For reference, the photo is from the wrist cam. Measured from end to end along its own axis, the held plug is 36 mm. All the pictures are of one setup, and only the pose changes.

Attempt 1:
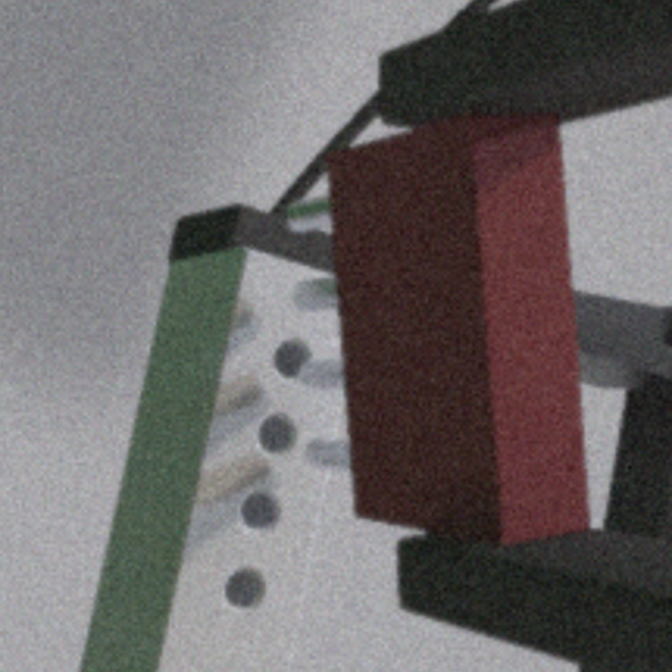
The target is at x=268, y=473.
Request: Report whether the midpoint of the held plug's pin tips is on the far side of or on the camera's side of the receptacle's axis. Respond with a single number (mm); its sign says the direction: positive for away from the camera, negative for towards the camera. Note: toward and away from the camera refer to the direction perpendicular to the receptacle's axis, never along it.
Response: 2.3
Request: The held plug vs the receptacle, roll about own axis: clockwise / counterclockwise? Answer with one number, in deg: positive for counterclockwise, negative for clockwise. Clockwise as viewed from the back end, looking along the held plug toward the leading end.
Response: 19
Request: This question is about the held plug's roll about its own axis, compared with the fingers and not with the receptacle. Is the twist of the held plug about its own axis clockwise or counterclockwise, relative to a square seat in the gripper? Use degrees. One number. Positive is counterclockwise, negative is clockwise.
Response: 3

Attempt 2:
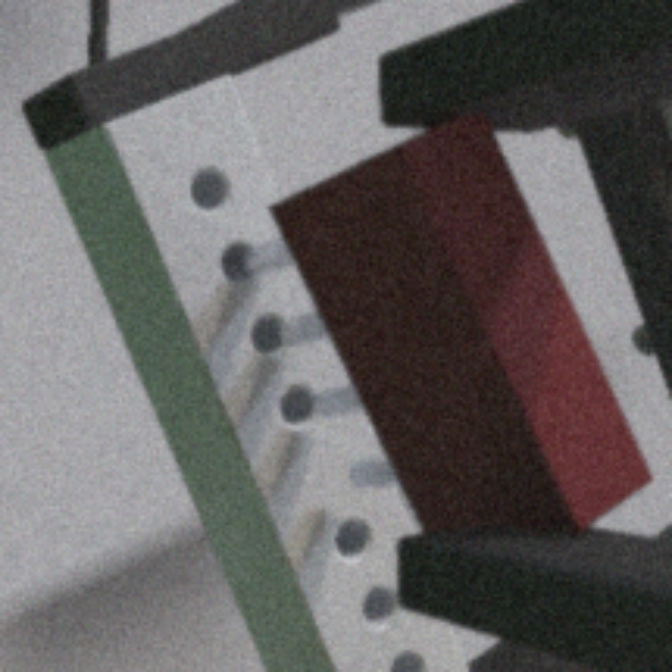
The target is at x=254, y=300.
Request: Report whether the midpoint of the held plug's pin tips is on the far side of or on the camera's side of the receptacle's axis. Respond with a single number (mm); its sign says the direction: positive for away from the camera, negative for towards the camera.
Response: 4.6
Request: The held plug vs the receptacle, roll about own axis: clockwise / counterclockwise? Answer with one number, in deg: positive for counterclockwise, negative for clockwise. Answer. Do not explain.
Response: 1
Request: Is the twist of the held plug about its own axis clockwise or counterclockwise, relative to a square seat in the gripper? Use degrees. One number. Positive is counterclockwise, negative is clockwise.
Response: 23

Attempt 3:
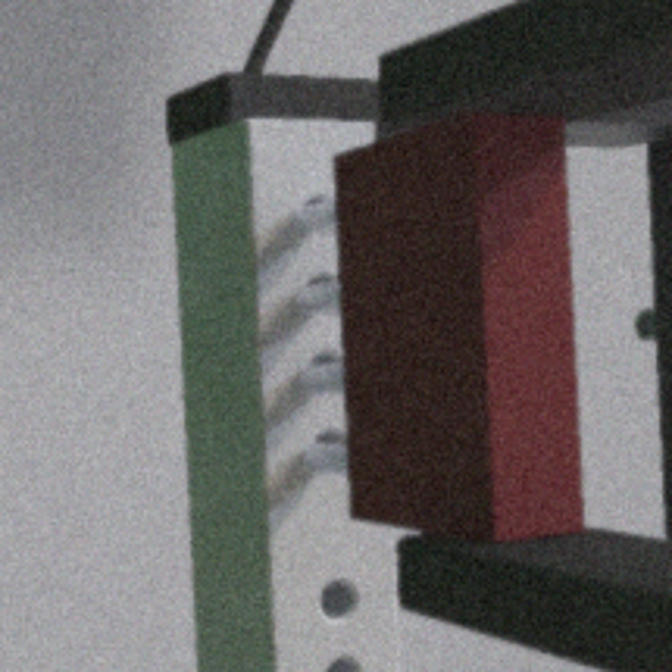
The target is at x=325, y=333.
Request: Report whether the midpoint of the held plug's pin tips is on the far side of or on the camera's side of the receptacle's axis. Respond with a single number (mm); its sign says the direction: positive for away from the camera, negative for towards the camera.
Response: -1.9
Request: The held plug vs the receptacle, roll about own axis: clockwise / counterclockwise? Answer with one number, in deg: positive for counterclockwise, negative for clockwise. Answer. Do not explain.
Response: -1
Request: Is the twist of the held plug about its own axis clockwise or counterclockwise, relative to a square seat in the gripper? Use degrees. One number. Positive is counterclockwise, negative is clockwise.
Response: 0

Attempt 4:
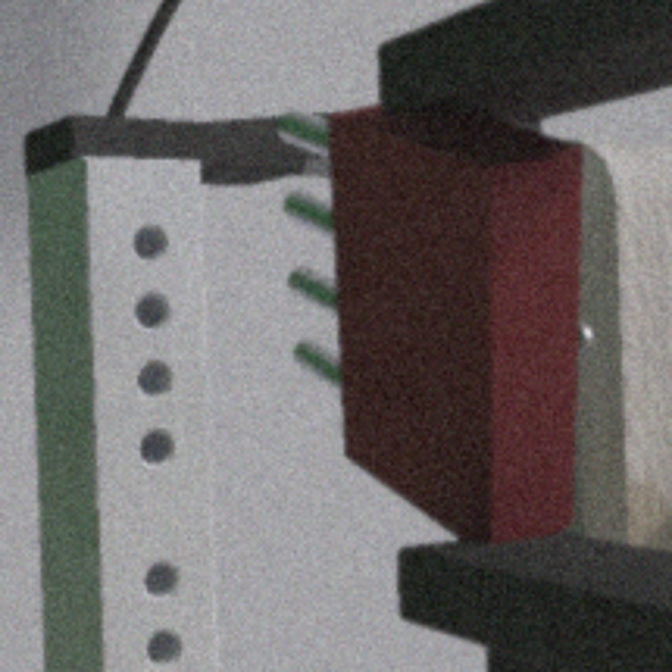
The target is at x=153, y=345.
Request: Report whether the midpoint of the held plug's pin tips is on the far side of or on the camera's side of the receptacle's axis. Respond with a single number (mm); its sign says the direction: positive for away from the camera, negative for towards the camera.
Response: 4.2
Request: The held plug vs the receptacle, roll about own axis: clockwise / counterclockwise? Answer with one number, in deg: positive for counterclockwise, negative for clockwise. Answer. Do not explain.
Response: 13
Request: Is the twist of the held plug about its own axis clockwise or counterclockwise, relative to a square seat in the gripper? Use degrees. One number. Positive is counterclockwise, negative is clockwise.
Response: 13

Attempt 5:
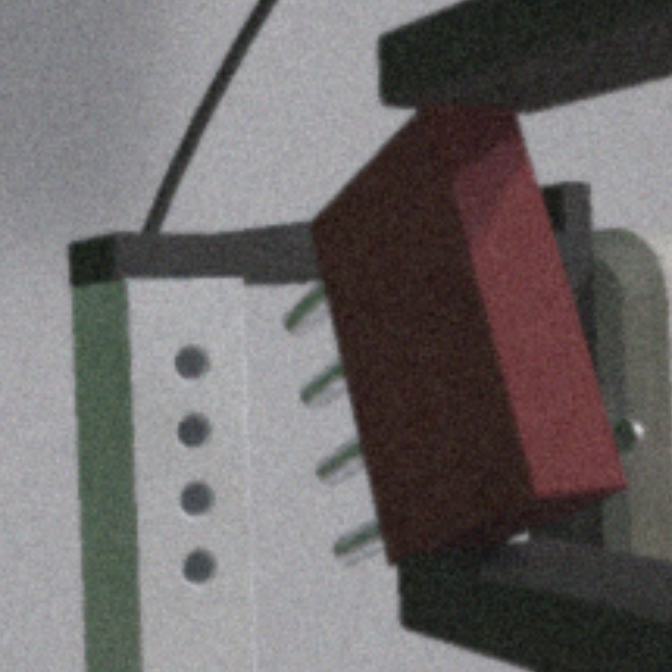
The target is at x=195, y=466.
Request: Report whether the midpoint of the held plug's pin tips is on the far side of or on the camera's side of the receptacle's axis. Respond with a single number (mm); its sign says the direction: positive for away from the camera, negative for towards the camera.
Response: 1.6
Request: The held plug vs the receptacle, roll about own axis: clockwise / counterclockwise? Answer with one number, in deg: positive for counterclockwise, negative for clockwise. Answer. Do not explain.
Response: 0
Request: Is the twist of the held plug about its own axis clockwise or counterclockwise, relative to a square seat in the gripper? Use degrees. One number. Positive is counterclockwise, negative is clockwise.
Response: 0

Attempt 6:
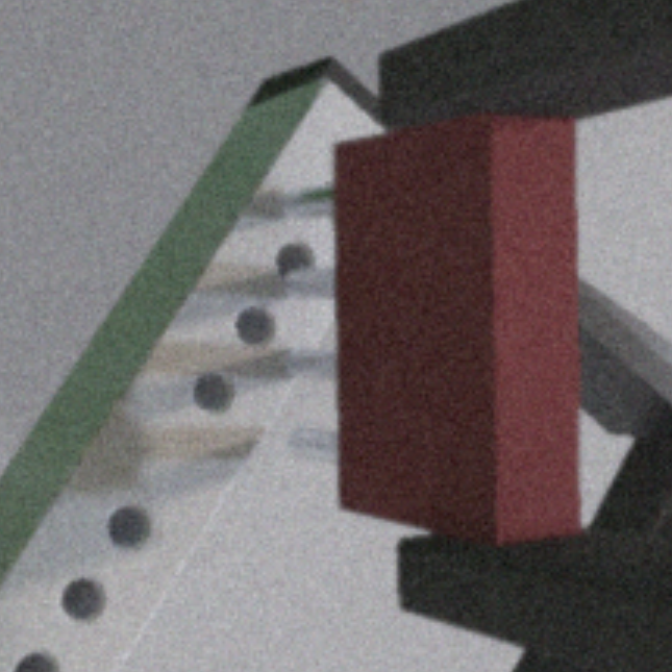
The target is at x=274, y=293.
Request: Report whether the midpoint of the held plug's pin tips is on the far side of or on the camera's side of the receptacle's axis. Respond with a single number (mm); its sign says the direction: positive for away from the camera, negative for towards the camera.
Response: 2.0
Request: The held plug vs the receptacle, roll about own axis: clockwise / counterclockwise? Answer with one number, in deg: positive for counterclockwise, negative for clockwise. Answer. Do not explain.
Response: 37
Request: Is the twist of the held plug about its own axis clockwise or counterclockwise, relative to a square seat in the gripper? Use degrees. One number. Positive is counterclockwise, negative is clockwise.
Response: 0

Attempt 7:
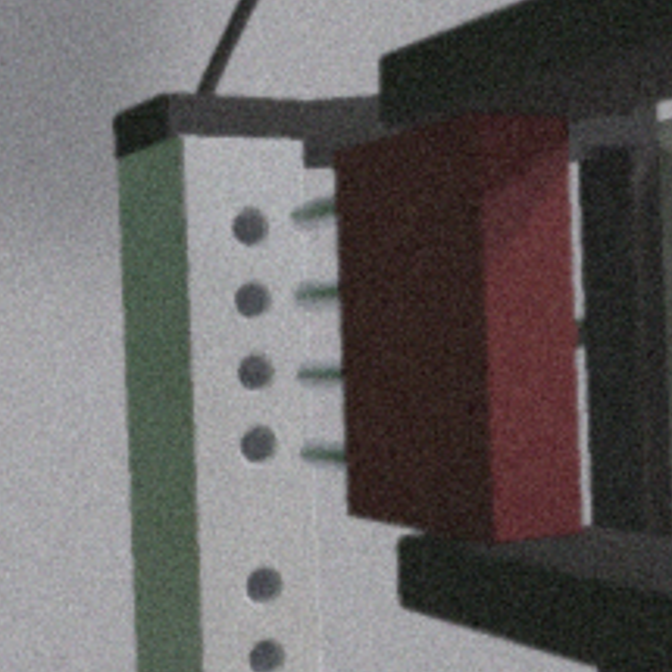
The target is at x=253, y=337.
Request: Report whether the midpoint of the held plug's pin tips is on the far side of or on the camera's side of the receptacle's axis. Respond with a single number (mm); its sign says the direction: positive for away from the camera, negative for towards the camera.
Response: 0.0
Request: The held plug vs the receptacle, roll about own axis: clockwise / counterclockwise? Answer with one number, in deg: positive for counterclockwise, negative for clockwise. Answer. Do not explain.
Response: 0
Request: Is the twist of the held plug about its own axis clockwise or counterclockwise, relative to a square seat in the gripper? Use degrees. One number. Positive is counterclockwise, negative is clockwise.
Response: 0

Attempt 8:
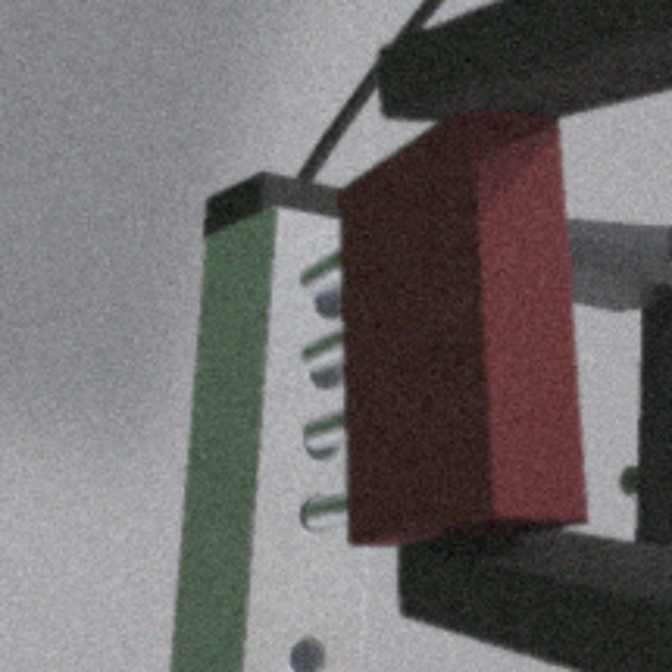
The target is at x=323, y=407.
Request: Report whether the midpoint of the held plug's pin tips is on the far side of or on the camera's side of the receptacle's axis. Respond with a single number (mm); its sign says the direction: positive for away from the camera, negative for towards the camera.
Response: -7.7
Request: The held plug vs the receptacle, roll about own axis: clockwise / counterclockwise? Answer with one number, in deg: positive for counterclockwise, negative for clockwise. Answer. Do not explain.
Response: 2
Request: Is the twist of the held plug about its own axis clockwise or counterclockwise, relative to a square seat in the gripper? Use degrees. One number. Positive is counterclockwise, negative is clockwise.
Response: -7
